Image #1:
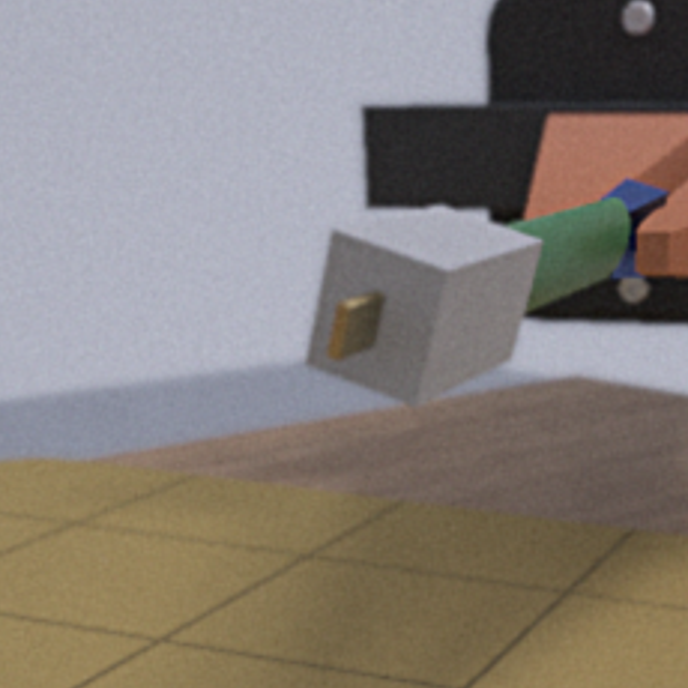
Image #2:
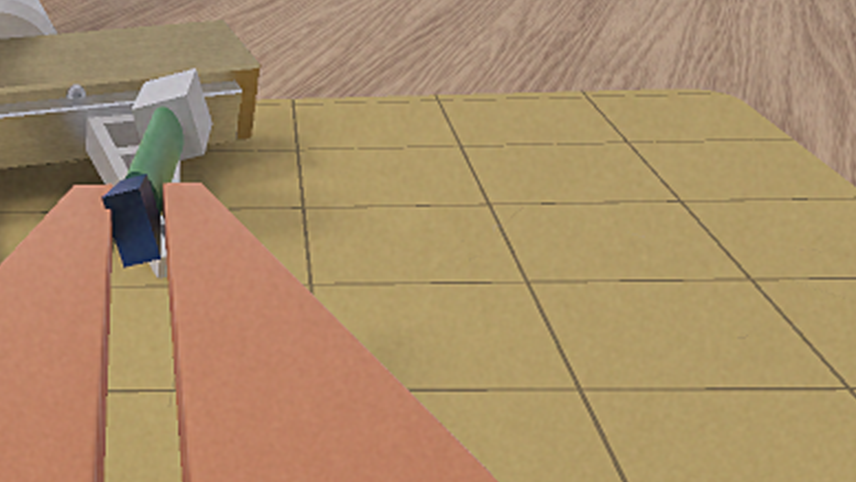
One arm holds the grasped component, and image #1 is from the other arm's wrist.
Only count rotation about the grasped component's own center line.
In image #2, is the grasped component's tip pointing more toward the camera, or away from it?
away

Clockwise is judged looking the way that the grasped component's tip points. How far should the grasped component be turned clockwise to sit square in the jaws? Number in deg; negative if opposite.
16
